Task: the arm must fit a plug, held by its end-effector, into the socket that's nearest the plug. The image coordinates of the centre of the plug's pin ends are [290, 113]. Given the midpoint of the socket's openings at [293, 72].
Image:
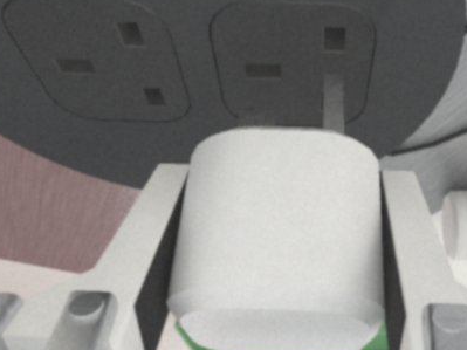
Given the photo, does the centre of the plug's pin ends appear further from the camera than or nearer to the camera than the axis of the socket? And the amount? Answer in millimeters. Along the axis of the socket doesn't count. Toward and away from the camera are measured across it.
0.0 mm
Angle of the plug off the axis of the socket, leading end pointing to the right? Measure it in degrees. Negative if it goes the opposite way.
0
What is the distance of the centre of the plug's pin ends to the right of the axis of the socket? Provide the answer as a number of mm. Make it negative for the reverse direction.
-0.1
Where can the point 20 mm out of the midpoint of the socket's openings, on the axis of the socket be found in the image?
[289, 139]
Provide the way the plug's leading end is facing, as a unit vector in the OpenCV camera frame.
[0.04, -0.87, 0.50]
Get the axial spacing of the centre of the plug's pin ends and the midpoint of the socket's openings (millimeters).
12.6 mm
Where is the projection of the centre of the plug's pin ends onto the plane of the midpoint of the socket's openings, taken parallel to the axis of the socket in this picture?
[292, 72]
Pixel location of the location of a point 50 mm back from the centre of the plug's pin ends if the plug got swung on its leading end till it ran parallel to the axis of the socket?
[277, 326]
